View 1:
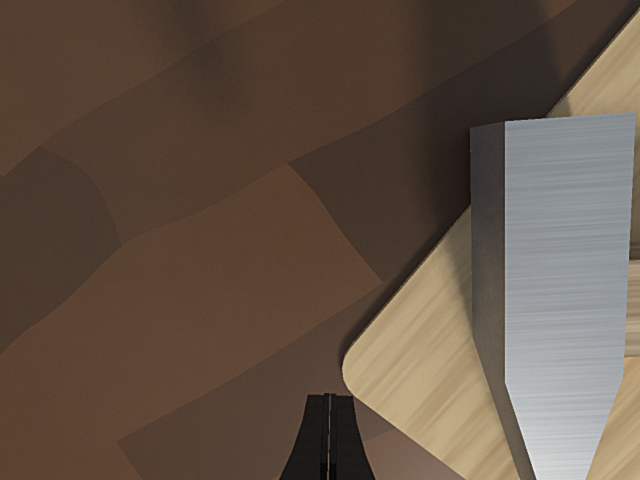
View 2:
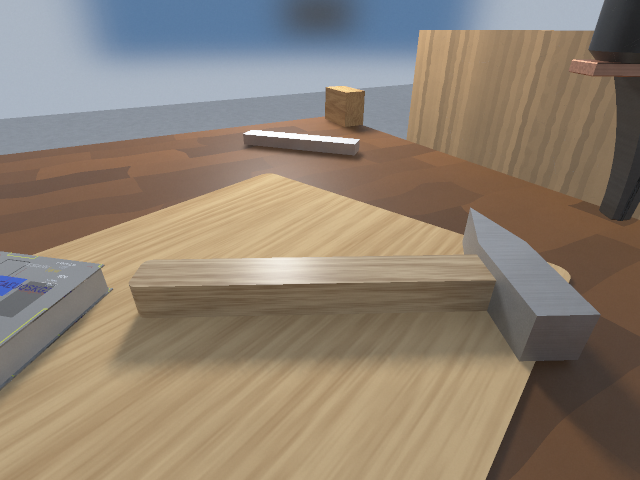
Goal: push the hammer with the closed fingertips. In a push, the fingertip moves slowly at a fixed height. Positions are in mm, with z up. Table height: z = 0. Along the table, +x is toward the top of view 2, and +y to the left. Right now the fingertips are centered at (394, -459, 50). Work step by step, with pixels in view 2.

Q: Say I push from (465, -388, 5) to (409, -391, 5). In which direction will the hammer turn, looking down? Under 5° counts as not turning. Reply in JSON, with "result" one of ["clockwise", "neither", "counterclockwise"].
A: Center of mass: (490, 280)
Path: (447, 227) to (475, 264)
Looking along the push, its line passes 7 mm left of the center of mass.
Pushing on the left turns it clockwise.
Answer: {"result": "clockwise"}
